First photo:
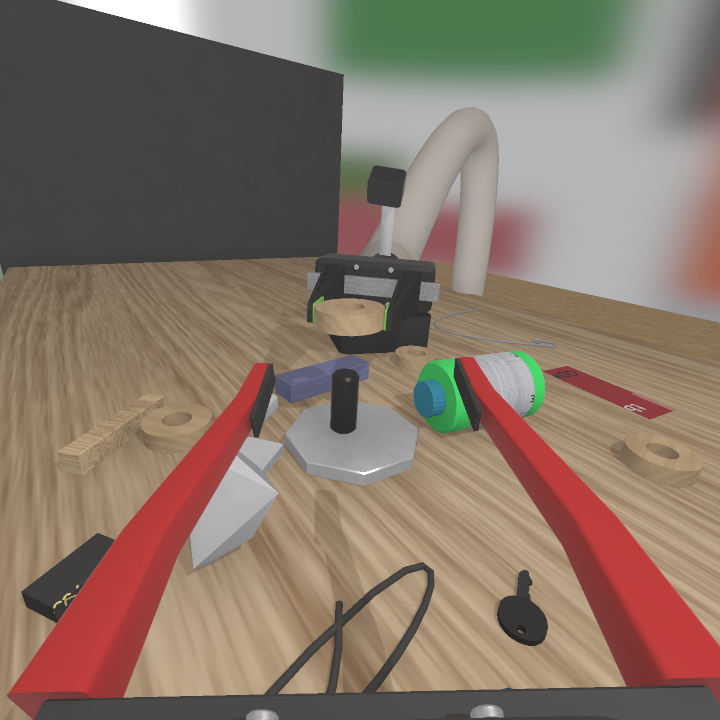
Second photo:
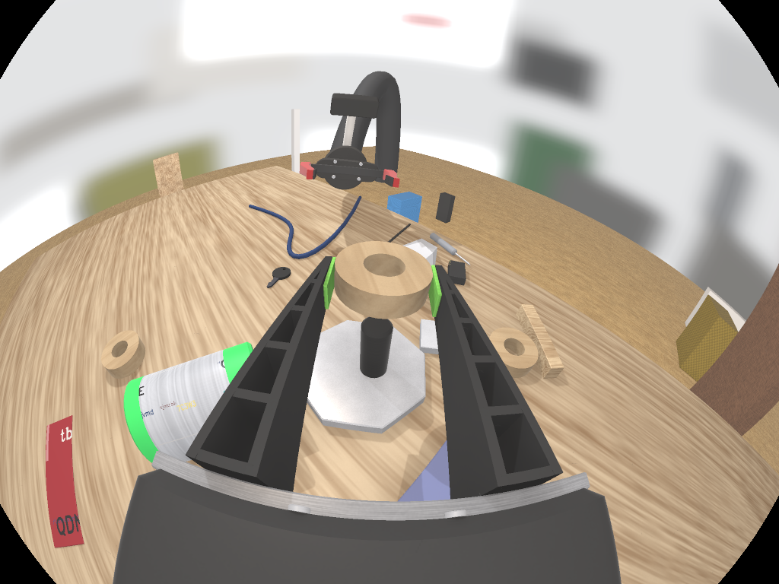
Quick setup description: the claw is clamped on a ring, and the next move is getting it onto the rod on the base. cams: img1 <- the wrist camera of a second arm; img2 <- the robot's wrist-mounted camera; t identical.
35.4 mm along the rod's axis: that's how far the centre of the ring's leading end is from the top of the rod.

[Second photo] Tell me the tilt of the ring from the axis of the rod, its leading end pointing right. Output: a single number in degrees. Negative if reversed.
-2.3
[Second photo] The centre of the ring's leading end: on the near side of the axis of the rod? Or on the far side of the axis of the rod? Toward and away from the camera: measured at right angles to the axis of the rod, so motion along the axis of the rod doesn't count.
Near side
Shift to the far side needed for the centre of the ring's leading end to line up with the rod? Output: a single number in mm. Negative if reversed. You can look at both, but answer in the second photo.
7
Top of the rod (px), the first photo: (345, 373)
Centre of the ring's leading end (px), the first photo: (349, 325)
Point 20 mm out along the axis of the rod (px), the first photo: (346, 348)
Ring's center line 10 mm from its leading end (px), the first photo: (349, 312)
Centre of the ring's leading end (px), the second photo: (381, 286)
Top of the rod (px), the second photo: (377, 324)
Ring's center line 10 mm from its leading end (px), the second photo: (383, 271)
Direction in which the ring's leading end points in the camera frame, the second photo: [-0.13, 0.78, 0.61]
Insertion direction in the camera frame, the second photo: [-0.09, 0.79, 0.61]
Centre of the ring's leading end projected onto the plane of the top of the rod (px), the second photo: (376, 331)
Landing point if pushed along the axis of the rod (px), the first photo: (347, 369)
